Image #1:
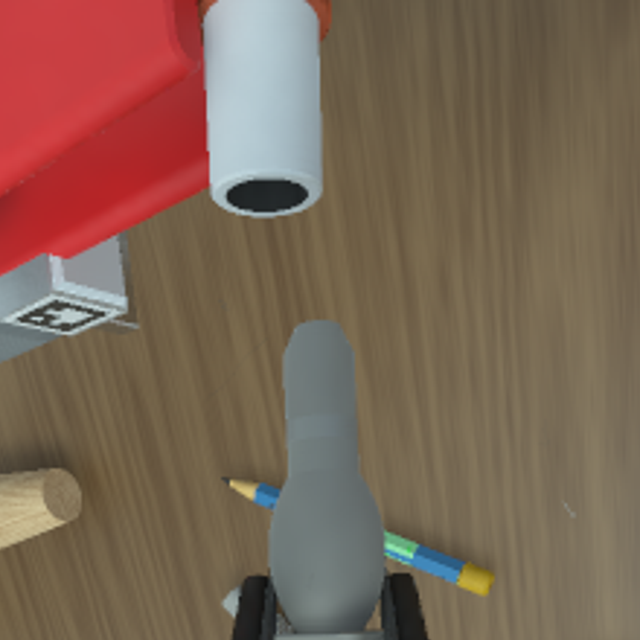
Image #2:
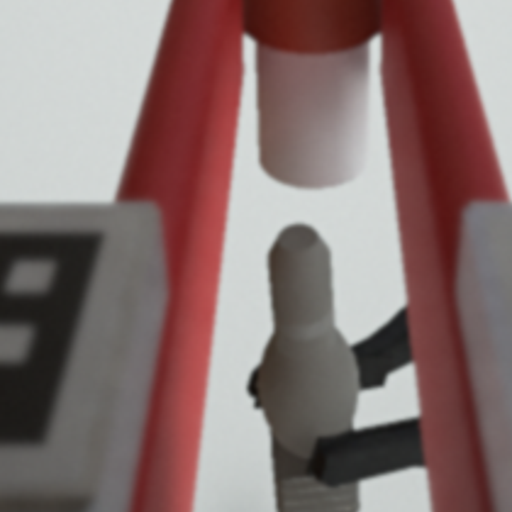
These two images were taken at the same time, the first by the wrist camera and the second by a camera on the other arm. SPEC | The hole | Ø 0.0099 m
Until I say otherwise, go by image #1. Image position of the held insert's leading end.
[317, 327]
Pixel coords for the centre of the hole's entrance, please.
[266, 196]
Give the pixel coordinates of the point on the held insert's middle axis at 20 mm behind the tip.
[324, 496]
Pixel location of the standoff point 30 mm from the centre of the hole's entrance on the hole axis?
[276, 455]
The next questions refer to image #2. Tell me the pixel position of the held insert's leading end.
[297, 236]
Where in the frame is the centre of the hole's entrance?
[313, 159]
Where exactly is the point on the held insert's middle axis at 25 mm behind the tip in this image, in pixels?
[307, 375]
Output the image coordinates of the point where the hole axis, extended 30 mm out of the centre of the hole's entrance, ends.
[315, 353]
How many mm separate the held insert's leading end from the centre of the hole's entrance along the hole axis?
15.4 mm
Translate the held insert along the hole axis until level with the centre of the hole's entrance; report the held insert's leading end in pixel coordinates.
[296, 136]
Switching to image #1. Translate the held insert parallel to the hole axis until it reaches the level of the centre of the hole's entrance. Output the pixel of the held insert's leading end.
[313, 189]
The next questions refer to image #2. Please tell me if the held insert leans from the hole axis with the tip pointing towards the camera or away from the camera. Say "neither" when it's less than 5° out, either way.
neither
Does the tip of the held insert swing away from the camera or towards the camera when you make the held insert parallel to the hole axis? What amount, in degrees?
3° away
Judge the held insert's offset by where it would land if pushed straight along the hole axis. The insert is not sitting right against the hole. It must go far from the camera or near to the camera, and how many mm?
Near to the camera, by 5.3 mm.
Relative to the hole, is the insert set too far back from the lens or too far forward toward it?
Too far back from the lens, 5.3 mm.
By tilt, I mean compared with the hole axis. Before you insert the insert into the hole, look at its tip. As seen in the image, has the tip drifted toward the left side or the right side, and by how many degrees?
The left side, 3 degrees
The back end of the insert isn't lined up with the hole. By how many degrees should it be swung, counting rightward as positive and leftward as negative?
-3°
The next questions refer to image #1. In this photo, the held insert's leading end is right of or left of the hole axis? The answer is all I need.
Right
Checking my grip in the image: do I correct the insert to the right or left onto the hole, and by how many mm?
Left, 5.5 mm
